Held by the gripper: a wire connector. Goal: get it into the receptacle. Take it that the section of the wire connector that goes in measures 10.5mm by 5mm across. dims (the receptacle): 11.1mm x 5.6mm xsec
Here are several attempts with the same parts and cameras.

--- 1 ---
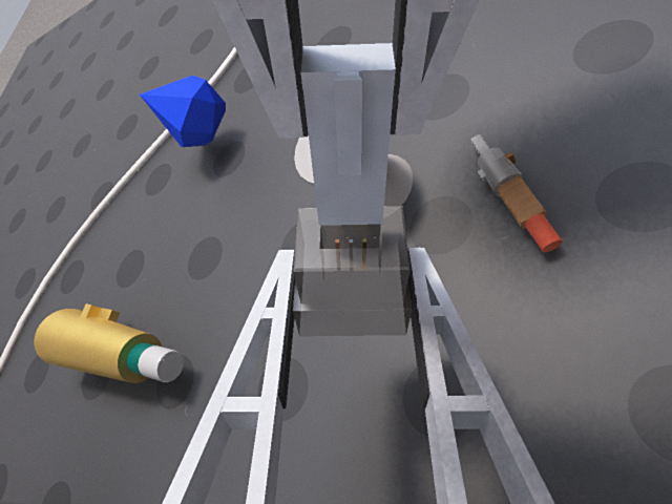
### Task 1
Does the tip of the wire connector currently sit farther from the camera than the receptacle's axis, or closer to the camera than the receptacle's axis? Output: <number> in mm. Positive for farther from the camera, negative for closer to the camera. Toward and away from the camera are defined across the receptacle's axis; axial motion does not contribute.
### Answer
0.0
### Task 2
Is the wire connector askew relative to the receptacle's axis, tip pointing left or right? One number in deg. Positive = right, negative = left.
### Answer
0

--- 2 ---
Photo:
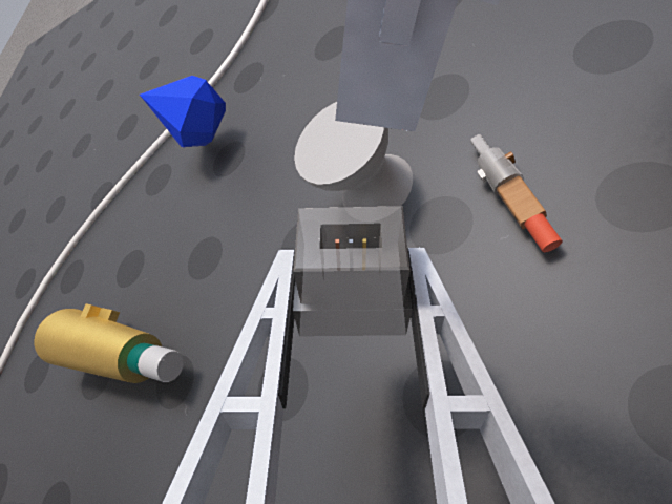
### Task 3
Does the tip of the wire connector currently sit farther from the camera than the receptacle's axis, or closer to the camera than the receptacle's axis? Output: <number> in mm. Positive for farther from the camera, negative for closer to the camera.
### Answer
+1.5
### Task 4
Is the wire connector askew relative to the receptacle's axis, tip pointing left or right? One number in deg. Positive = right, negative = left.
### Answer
-7

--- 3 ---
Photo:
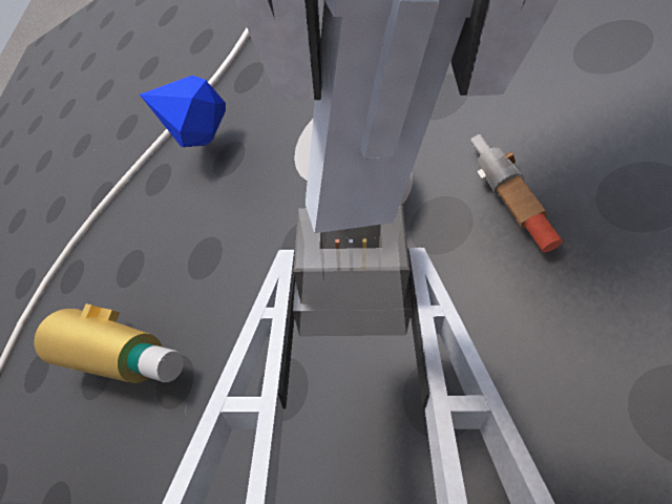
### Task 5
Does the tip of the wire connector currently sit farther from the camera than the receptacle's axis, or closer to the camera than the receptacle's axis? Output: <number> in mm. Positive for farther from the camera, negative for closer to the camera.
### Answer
-10.8
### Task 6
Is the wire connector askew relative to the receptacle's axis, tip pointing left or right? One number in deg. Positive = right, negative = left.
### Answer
-9

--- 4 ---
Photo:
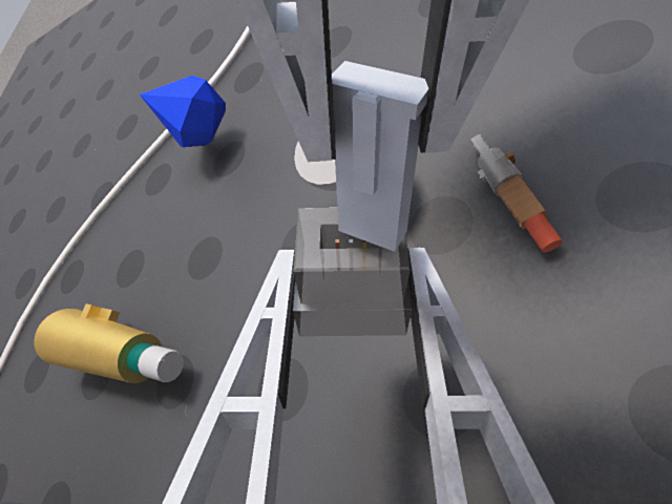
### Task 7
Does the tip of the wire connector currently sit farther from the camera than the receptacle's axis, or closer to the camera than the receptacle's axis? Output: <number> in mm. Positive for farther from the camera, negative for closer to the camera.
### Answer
-1.4
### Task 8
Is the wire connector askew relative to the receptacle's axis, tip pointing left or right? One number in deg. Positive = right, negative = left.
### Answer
0

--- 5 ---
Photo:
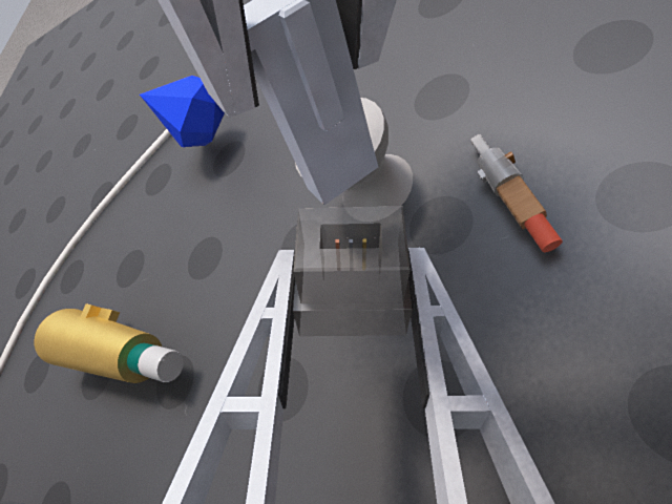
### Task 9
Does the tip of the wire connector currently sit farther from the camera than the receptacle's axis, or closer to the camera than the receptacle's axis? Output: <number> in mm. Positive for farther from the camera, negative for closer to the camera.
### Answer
+1.5
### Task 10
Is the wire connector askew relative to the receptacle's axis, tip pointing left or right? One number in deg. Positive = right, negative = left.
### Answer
+13

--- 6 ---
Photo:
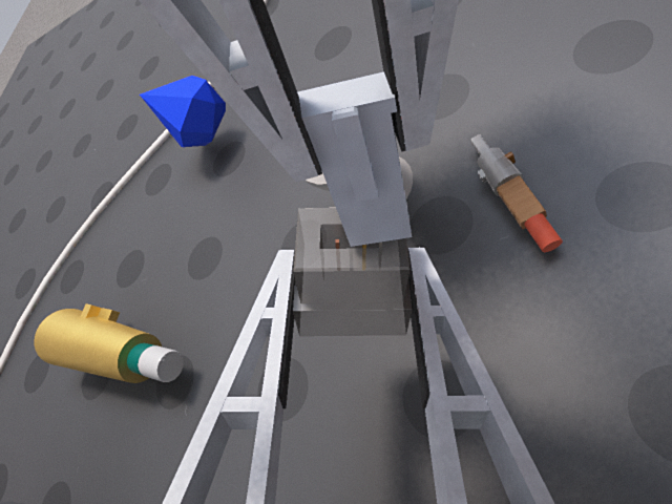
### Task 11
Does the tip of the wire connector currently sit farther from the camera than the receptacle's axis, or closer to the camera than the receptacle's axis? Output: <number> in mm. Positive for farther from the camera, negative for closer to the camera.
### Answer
-0.8
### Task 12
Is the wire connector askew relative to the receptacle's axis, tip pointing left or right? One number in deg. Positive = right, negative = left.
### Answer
+12

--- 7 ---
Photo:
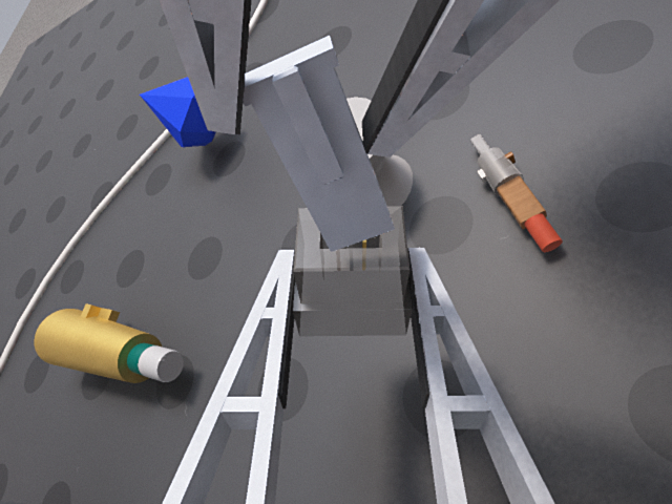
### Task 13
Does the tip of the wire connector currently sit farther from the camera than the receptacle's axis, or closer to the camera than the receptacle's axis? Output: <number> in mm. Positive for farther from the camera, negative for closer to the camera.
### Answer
-5.0
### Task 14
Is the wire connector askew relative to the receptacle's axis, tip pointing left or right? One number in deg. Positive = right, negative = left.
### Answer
+19

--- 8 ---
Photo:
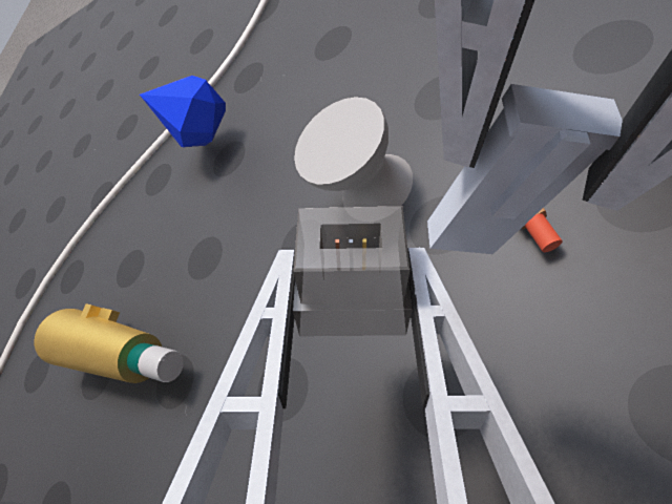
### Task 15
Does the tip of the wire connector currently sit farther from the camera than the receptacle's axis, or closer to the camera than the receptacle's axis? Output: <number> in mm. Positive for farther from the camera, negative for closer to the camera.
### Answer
-1.4
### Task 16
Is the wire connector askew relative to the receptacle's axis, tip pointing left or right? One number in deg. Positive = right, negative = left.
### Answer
-13
